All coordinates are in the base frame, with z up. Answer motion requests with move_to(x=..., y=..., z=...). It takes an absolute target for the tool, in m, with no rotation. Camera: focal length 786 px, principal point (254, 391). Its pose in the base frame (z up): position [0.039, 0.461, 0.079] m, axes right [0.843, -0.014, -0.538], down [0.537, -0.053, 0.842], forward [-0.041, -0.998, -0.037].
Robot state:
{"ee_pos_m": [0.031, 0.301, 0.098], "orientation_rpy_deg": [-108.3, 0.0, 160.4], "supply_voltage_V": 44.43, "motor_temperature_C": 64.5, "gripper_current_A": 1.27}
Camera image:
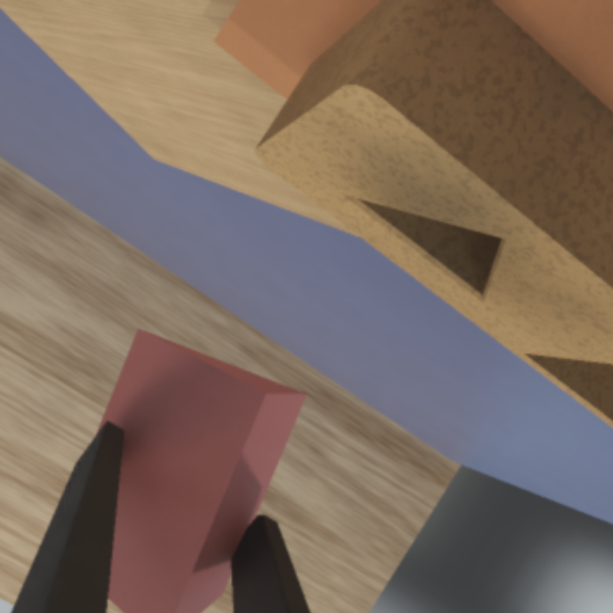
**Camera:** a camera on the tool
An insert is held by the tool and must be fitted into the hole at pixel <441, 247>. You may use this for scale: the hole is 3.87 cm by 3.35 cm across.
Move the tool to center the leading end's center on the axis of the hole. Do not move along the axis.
move_to(x=0.052, y=0.288, z=0.098)
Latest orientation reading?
[-108.3, 0.0, 160.4]
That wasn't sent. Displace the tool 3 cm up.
move_to(x=0.031, y=0.301, z=0.128)
